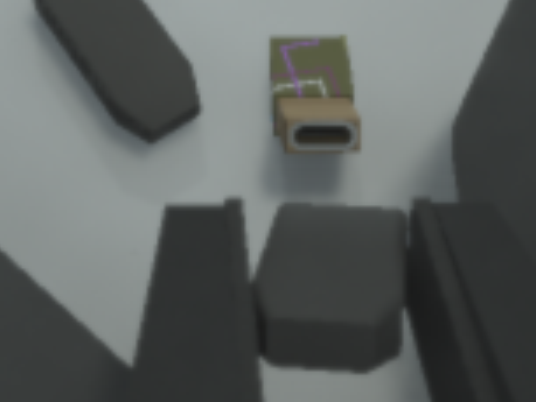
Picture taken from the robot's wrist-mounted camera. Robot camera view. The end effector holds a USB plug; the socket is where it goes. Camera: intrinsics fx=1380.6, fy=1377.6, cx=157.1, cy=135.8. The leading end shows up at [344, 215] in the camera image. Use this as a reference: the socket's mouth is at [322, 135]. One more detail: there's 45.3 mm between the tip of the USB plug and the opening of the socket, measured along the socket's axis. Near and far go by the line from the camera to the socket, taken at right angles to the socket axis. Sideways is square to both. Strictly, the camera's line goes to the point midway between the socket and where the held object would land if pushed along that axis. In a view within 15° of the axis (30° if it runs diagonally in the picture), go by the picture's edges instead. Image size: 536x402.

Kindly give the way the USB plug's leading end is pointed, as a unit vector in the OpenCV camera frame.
[0.19, -0.25, 0.95]
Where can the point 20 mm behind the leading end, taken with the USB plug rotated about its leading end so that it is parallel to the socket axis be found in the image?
[370, 276]
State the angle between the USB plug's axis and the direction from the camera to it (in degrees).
18 degrees
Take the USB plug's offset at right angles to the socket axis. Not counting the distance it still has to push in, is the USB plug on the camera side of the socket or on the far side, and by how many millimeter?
On the camera side, 3.3 mm.
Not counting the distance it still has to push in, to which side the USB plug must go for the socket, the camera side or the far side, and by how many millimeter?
To the far side, 3.3 mm.
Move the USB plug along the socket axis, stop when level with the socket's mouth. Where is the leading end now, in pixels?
[304, 120]
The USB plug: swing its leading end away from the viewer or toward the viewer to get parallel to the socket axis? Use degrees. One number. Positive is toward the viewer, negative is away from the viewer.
4
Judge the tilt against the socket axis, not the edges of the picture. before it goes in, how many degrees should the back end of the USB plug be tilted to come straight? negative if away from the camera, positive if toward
-4°
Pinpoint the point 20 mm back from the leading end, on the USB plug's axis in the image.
[333, 275]
